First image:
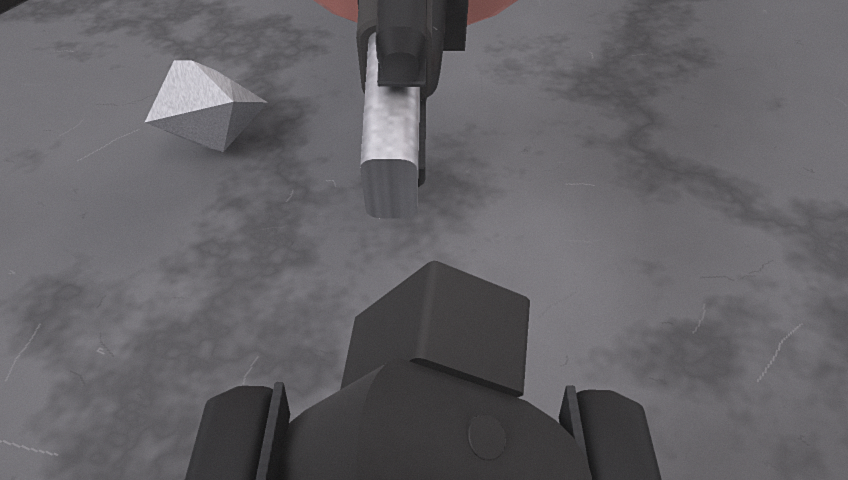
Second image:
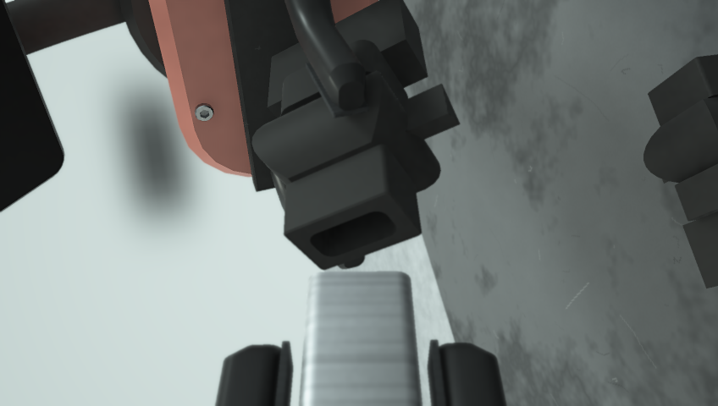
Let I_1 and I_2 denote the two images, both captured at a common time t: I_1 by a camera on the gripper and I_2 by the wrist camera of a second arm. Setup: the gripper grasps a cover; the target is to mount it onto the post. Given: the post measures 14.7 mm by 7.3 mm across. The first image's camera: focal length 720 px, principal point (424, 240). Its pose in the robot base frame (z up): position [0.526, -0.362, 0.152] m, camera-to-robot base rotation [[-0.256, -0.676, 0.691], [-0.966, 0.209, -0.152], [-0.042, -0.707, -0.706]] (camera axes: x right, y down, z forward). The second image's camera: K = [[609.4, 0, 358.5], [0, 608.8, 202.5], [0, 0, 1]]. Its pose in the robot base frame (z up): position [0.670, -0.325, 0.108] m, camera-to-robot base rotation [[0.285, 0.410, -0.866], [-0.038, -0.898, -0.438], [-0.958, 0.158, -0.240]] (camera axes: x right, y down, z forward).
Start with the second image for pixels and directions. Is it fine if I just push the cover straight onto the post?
No. Tilt the cover's tail end 2.1° right and 7.2° to the far side, pivoting on its leading end. Twist it 29.0° counterclockwise, as seen from its tail end. Shift the cover 1.0 mm right and 6.3 mm to the near side. Then push it straight on.
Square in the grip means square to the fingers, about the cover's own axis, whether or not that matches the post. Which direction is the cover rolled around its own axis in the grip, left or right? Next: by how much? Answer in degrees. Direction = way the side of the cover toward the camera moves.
Left, 29.2°
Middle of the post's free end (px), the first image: (390, 190)
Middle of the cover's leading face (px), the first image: (437, 308)
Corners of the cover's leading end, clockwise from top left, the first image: (352, 317), (432, 257), (533, 298), (441, 348)
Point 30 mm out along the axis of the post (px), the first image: (381, 412)
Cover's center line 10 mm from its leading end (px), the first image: (426, 386)
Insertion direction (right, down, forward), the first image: [0.01, -0.88, 0.48]
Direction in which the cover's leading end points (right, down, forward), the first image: [0.14, -0.85, 0.51]
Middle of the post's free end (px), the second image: (359, 288)
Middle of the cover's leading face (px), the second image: (353, 234)
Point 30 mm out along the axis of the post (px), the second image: (358, 161)
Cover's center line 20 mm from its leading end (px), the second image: (349, 153)
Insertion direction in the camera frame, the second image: [0.01, 0.66, -0.75]
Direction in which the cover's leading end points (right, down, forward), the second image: [0.04, 0.75, -0.66]
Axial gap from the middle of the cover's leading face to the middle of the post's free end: 17.4 mm
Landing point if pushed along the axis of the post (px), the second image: (353, 316)
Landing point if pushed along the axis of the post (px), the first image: (437, 187)
